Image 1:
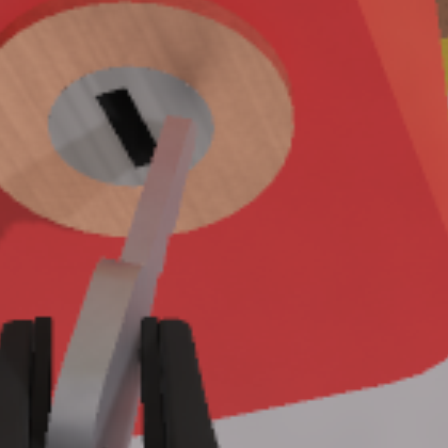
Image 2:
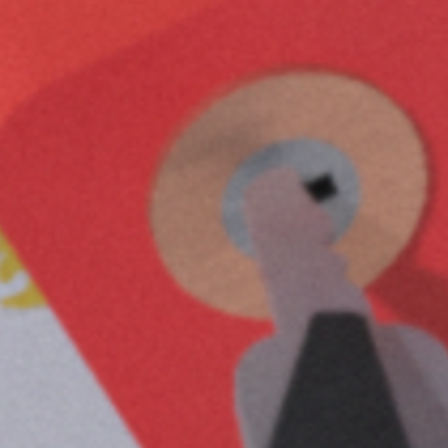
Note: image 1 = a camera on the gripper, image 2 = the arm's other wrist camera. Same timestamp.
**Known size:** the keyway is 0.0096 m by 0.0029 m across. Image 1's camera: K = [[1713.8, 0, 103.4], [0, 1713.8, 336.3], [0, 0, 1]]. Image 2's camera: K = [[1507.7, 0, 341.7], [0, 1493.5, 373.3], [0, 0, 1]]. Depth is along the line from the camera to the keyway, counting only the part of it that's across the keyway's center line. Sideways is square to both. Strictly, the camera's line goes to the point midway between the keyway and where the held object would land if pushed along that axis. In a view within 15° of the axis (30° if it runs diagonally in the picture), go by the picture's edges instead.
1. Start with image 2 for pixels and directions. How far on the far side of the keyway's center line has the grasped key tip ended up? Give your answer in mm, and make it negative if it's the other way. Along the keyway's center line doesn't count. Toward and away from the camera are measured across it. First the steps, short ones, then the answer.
Image 2: tip at x=280, y=175, keyway at x=292, y=202
Image 1: tip at x=184, y=133, keyway at x=130, y=128
Let g be the gap along the axis, d the offset away from image 2's camera, and s the offset to the right in image 2
s ≈ 0.3 mm
In image 2 it looks -2.8 mm out along the axis: 0.57 g + 0.82 d = -2.8
In image 1 it looks 4.6 mm across the axis (right is positive): -0.9 d + 0.45 s = 4.6
Solving: g = 2.2 mm, d = -5.0 mm
So: -5.0
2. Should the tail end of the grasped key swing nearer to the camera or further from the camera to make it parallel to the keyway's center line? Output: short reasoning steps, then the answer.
Tip at x=280, y=175
10 mm back along its center line: x=302, y=244
If it were straight, that would be at x=308, y=228
The difference has a component of 13.0 px further from the camera
At about 8.66 px/mm, that's 13.0 / 8.66 = 1.5 mm
Its tail end leans asin(1.5 / 10) = 9° that way, so its tip points nearer to the camera
So: Nearer
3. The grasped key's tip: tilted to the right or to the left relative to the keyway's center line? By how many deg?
7° right
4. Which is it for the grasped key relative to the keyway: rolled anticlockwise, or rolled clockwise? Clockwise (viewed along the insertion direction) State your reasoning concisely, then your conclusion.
Across its tip, its midline runs from x=267, y=176 to x=294, y=174
Matched to the keyway, that would run from x=268, y=180 to x=293, y=171
So it's rolled about 23° clockwise
So: Clockwise
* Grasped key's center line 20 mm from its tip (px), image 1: x=133, y=296
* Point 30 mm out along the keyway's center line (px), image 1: x=118, y=399
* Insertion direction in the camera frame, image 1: [0.04, -0.78, 0.63]
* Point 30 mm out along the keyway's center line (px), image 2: x=383, y=375
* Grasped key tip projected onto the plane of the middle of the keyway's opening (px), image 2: x=274, y=164
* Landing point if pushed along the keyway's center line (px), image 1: x=184, y=114
